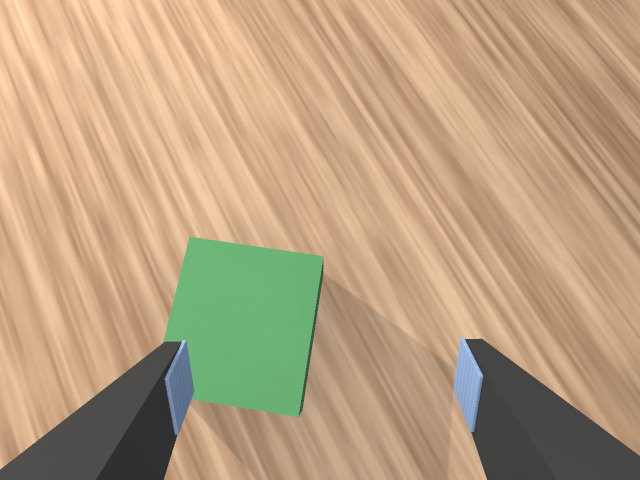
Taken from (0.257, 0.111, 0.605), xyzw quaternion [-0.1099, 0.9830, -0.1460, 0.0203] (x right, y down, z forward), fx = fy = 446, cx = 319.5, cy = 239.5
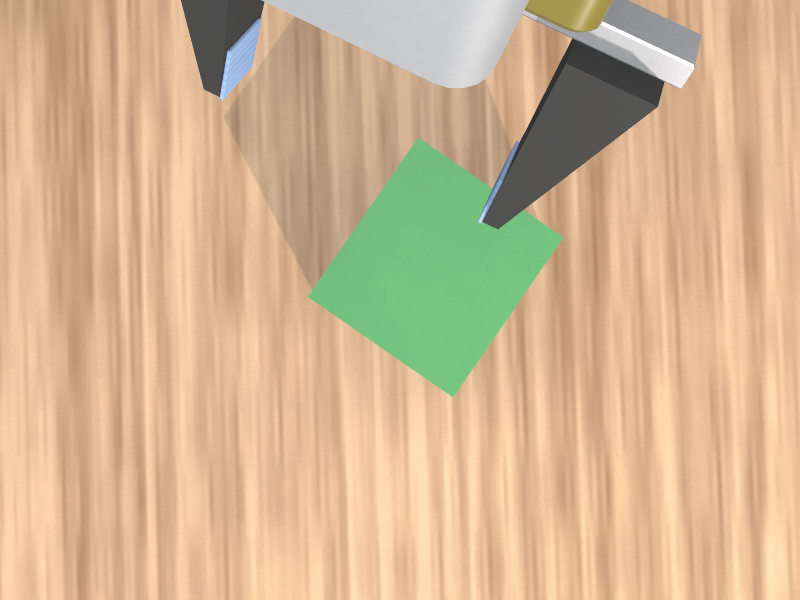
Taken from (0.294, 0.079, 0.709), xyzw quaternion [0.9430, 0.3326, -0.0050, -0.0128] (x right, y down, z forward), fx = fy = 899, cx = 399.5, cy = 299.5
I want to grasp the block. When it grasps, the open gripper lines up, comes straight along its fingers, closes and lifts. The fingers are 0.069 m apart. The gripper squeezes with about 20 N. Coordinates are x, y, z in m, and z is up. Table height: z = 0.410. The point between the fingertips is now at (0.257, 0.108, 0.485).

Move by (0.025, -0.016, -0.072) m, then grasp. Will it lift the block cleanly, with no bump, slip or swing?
No.
